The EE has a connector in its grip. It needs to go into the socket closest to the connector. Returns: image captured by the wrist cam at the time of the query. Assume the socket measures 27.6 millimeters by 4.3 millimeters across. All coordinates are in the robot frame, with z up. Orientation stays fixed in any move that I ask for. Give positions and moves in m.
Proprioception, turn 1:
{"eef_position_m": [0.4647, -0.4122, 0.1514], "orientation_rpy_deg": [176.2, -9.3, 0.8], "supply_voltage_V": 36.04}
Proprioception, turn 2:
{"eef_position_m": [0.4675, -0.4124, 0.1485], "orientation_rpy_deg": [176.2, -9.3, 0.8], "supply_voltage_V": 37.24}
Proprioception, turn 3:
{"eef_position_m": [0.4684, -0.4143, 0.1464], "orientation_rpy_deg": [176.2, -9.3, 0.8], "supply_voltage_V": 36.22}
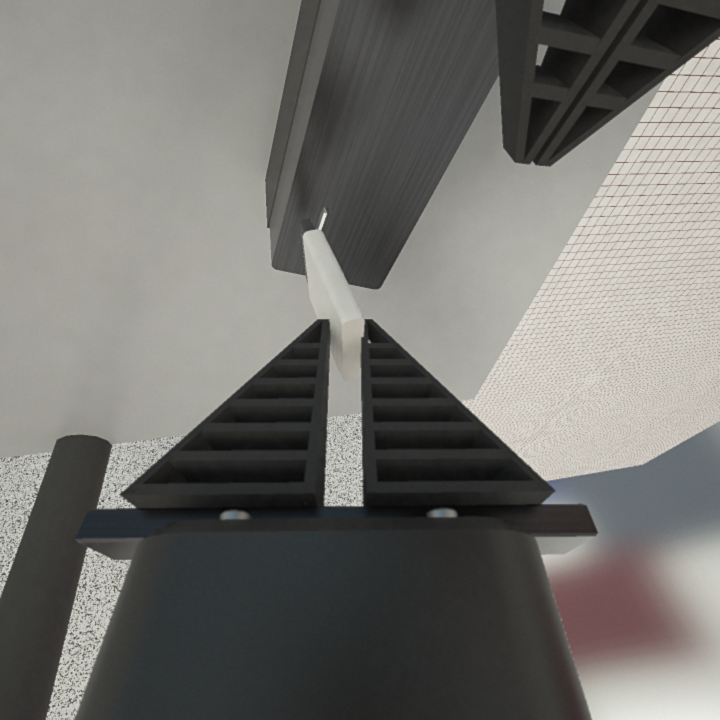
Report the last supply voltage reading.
36.22 V

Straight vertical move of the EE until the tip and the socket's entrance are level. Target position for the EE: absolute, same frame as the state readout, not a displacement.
[0.4684, -0.4143, 0.1224]

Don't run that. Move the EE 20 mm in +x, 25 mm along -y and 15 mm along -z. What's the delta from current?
[0.0200, -0.0250, -0.0150]
